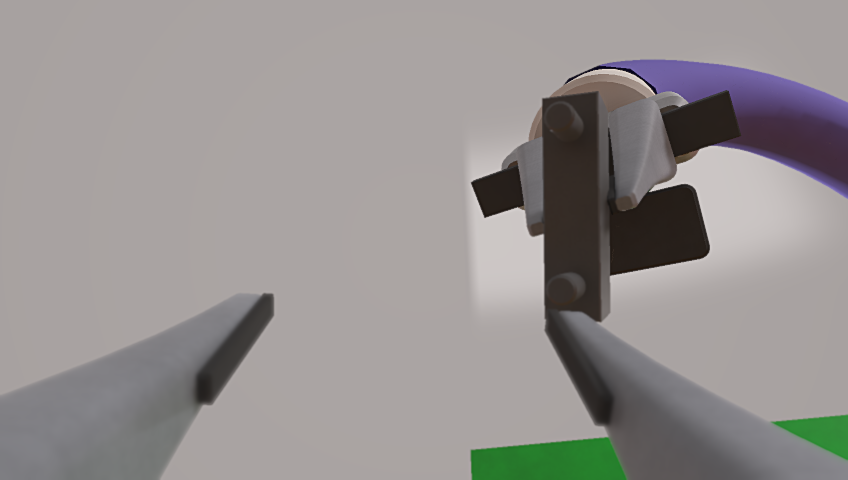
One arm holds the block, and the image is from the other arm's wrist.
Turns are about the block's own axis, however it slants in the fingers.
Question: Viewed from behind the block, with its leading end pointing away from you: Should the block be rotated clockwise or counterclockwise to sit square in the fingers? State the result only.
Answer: clockwise
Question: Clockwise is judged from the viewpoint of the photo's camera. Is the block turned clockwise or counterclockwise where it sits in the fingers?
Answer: clockwise
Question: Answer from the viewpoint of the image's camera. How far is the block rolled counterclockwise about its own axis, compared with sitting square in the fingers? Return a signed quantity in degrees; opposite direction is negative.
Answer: -15
